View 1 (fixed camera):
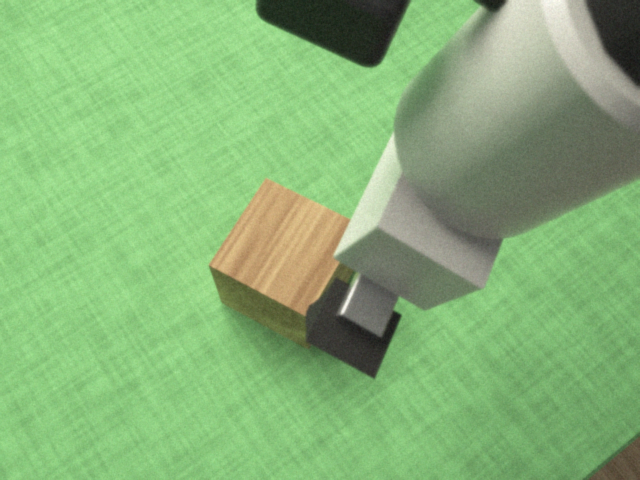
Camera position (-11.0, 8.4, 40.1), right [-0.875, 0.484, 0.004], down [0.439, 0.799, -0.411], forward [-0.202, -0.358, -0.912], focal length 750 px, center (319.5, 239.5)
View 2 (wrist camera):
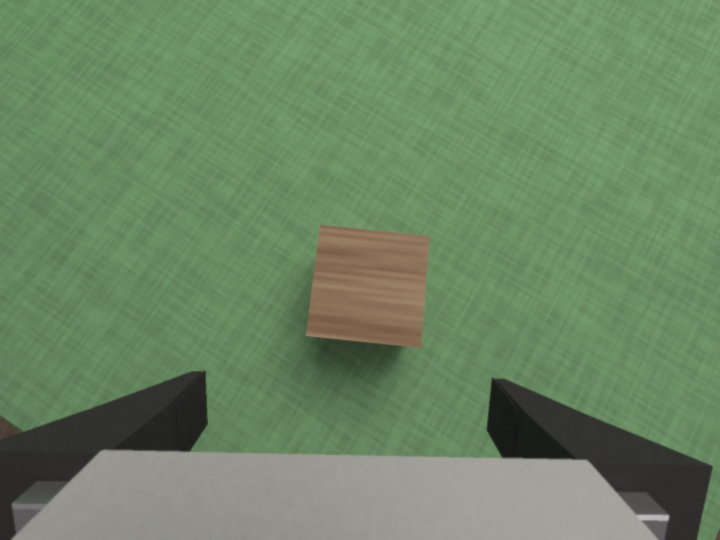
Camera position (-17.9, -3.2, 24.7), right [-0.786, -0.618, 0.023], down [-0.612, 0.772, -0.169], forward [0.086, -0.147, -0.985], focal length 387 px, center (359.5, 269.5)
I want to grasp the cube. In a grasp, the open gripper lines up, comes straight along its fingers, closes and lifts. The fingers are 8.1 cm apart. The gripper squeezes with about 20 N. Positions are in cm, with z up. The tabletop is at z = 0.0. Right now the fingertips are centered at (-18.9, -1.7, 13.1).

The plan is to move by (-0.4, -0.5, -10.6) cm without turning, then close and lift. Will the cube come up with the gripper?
No
